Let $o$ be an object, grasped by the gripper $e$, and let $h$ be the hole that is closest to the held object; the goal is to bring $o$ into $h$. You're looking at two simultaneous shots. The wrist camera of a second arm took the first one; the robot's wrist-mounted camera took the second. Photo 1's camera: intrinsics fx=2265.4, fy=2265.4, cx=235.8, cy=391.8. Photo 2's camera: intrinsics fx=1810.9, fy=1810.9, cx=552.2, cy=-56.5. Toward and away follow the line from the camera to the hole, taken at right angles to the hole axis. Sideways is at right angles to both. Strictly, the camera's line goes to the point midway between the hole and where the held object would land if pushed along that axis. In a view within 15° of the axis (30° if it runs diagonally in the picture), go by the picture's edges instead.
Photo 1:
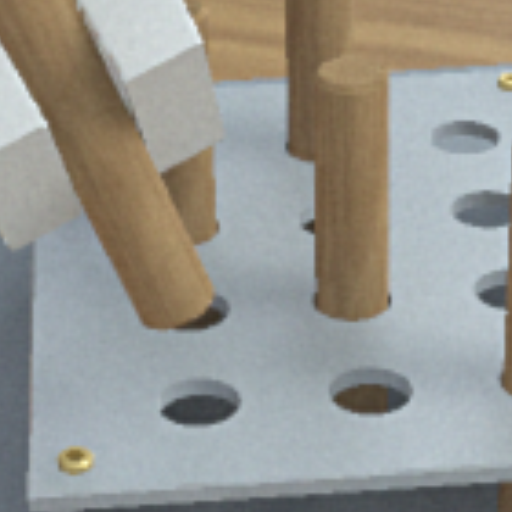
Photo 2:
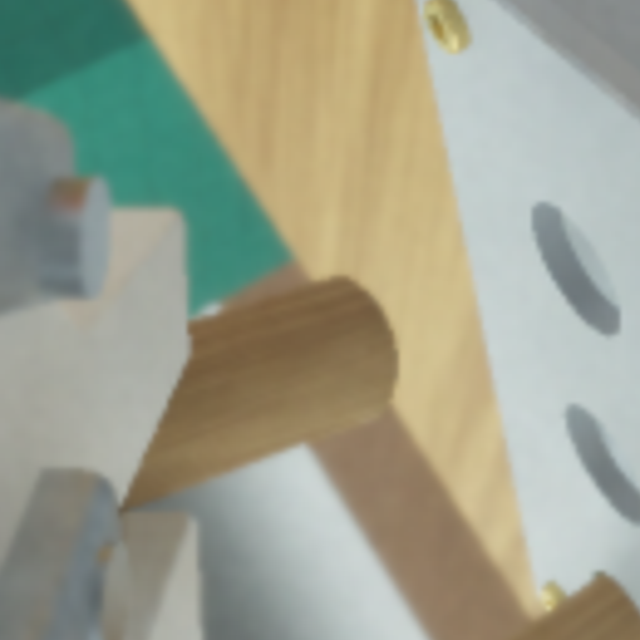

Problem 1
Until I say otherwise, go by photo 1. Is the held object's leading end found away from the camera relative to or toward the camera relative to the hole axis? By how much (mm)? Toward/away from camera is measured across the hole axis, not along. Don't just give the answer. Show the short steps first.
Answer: Photo 1: leading end at [180, 310], hole at [198, 402]
Photo 2: leading end at [363, 343], hole at [575, 269]
Let g be the gap along the axis, d the offset away from photo 1's camera, and s the offset to the right in photo 1
s ≈ -1.6 mm
In photo 1 it looks 10.6 mm out along the axis: 0.82 g + 0.57 d = 10.6
In photo 2 it looks 13.9 mm out along the axis: 0.94 g - 0.21 d + 0.26 s = 13.9
Solving: g = 14.7 mm, d = -2.5 mm
So: toward, 2.5 mm
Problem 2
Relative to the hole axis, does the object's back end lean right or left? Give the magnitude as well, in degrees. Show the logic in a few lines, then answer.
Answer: Leading end at [180, 310]
30 mm back along its center line: [69, 88]
If it were straight, that would be at [167, 74]
The difference has a component of 98.5 px left
At about 9.28 px/mm, that's 98.5 / 9.28 = 10.6 mm
Its back end leans asin(10.6 / 30) = 21° that way, so its leading end points right
So: left, 21°
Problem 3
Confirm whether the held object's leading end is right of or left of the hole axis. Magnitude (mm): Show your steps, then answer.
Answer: Leading end at [180, 310], hole at [198, 402]
Gap along the axis ≈ 14.7 mm
Pushed straight in, it lands at [186, 414]
Its miss has a component of 13.4 px left
Scale that way ≈ 8.41 px/mm
Offset = 13.4 / 8.41 = 1.6 mm
So: left, 1.6 mm
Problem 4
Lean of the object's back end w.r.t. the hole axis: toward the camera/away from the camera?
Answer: away
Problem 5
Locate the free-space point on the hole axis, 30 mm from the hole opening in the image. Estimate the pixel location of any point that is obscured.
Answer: [187, 181]
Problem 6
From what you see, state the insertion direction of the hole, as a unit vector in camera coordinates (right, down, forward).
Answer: [0.03, 0.82, 0.57]
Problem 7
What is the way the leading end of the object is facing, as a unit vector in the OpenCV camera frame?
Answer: [0.39, 0.78, 0.49]
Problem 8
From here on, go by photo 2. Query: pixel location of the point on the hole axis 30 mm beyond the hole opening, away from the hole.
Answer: [168, 517]
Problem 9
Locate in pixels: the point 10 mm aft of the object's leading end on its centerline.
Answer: [225, 390]
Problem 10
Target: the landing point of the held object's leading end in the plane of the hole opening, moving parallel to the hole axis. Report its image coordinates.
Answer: [551, 231]
